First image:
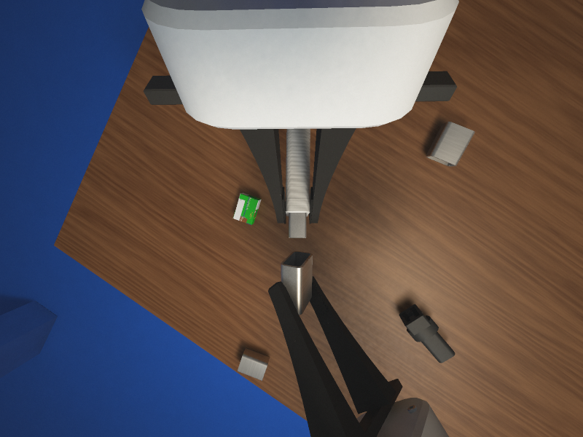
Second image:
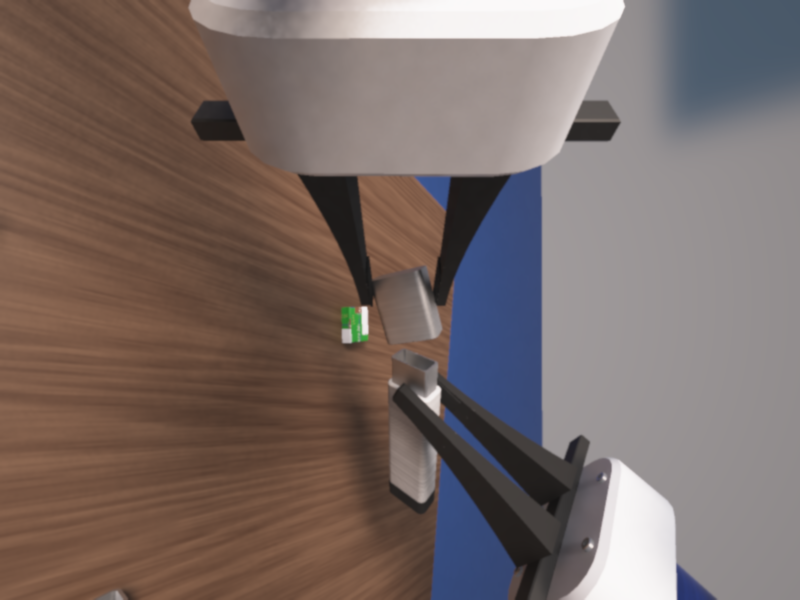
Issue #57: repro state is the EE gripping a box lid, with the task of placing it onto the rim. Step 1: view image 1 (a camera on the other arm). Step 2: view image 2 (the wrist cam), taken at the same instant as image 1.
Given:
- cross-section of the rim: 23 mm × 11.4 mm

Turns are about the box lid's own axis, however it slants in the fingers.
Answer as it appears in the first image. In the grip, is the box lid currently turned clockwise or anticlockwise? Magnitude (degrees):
anticlockwise, 19 degrees
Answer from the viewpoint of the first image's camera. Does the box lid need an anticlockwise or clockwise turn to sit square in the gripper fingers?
clockwise
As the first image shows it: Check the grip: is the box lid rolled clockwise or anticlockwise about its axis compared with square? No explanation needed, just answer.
anticlockwise
